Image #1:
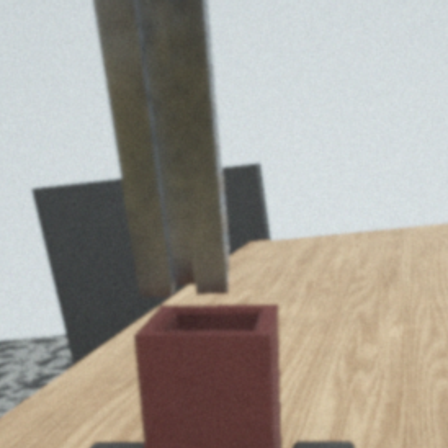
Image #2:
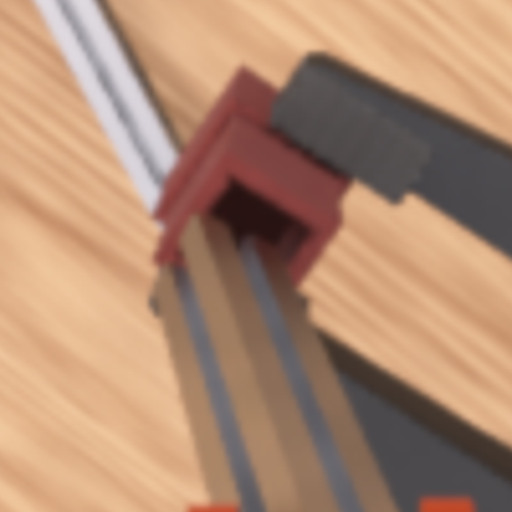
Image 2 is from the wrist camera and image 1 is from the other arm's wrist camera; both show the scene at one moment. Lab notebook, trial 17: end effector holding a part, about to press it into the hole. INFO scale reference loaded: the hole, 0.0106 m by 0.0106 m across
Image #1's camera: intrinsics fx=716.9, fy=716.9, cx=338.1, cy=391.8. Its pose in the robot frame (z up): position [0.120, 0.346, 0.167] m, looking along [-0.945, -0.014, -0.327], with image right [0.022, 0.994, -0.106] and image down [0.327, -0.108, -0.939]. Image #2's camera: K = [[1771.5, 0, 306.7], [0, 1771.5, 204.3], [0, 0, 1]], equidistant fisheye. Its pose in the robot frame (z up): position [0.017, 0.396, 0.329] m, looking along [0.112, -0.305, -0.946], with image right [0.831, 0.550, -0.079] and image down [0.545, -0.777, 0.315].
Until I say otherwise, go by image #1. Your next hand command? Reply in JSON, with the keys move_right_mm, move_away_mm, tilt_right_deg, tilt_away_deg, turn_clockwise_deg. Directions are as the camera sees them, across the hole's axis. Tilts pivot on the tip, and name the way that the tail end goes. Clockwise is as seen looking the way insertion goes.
{"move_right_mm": 2.6, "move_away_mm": -2.3, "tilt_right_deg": 2, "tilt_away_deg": 13, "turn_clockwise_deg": 5}
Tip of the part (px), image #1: [187, 277]
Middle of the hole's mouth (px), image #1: [212, 318]
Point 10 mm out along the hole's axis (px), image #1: [207, 233]
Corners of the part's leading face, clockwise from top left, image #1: [149, 262], [229, 259], [228, 293], [140, 297]
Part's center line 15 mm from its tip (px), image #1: [172, 150]
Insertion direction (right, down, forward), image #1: [0.00, 0.94, 0.34]
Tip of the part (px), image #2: [215, 268]
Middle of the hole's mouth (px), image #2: [246, 244]
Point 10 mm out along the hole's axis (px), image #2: [242, 268]
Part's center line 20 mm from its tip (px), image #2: [243, 349]
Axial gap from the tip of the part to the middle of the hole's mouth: 5 mm
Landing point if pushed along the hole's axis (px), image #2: [217, 257]
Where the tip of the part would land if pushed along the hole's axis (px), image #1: [189, 314]
